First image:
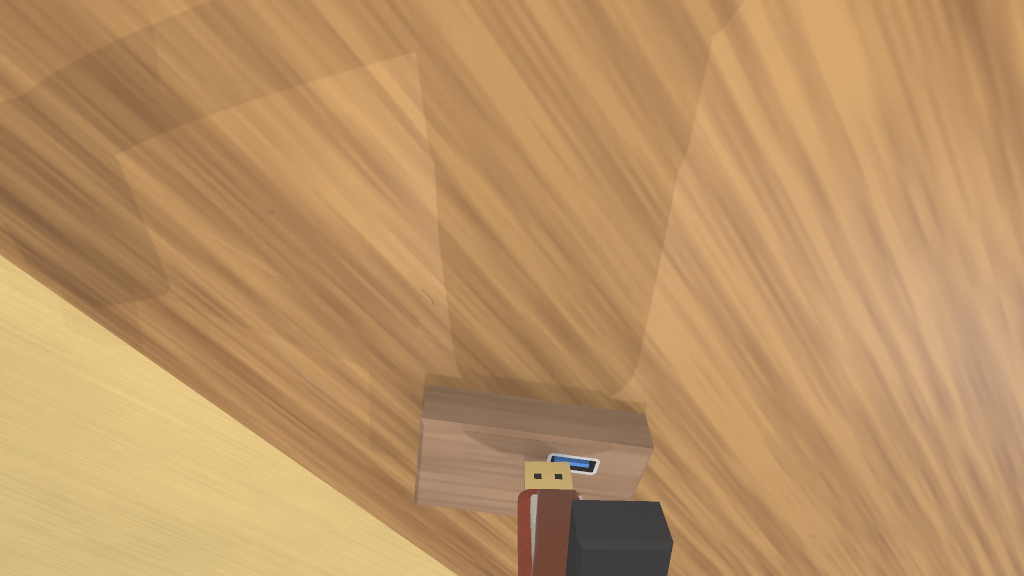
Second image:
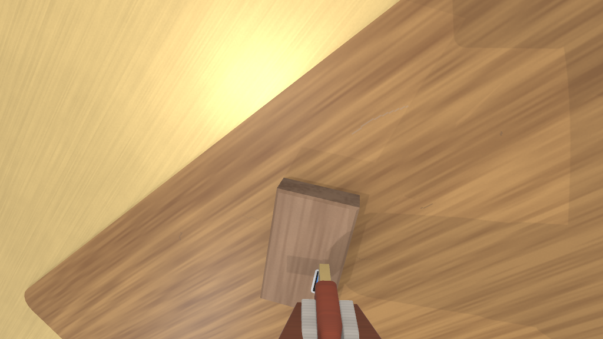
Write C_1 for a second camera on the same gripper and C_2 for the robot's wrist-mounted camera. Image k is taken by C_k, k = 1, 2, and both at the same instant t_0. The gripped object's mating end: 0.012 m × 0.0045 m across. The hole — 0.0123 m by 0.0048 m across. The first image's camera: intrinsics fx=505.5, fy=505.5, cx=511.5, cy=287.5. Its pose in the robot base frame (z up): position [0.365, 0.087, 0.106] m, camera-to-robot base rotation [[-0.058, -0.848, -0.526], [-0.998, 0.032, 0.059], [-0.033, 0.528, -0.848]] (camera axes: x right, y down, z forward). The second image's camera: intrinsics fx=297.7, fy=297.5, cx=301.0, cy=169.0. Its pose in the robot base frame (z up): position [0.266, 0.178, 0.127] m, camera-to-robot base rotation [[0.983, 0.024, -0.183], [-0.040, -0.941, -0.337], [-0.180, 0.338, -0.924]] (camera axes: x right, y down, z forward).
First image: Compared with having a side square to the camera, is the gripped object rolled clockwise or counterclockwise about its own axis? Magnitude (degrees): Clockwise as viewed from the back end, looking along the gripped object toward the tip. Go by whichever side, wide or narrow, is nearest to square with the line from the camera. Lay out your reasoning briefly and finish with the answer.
Across its tip, its midline runs from [524, 467] to [568, 468]
Square to the camera, that would run from [524, 469] to [568, 466]
So it's rolled about 6° clockwise
=> clockwise, 6°

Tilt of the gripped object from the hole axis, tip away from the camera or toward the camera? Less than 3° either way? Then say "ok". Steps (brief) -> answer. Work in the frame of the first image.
Tip at [546, 467]
10 mm back along its center line: [548, 496]
If it were straight, that would be at [547, 500]
The difference has a component of 4.3 px toward the camera
At about 2.53 px/mm, that's 4.3 / 2.53 = 1.7 mm
Its back end leans asin(1.7 / 10) = 10° that way, so its tip points away from the camera
=> away

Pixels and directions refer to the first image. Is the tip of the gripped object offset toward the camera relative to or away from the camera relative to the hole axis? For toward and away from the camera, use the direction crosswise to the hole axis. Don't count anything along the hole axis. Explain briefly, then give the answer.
The first image: tip at [546, 467], hole at [572, 464]
The second image: tip at [323, 274], hole at [319, 282]
Let g be the gap along the axis, d the offset away from the first image's camera, and s the offset to the right in the first image
s ≈ -7.1 mm
In the first image it looks 0.6 mm out along the axis: 0.78 g + 0.63 d + 0.02 s = 0.6
In the second image it looks 0.8 mm across the axis (right is positive): -0.98 d + 0.19 s = 0.8
Solving: g = 2.7 mm, d = -2.2 mm
=> toward

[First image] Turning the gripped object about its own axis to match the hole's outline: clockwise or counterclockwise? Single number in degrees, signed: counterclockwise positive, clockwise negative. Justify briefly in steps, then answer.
Across its tip, its midline runs from [524, 467] to [568, 468]
Matched to the hole, that would run from [524, 464] to [568, 470]
So it's rolled about 8° counterclockwise
=> -8
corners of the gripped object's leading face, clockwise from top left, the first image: [524, 460], [569, 461], [568, 474], [523, 473]
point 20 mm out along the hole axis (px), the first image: [578, 532]
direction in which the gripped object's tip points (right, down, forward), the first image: [0.01, -0.37, 0.93]
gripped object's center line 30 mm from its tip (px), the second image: [328, 332]
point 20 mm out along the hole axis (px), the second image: [313, 316]
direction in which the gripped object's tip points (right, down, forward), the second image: [0.01, -0.37, 0.93]
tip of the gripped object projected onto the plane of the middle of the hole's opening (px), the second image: [323, 270]
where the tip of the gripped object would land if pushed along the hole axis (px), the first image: [546, 459]

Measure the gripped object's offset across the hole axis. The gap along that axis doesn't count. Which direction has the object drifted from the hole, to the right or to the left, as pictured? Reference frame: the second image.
It has drifted to the right.
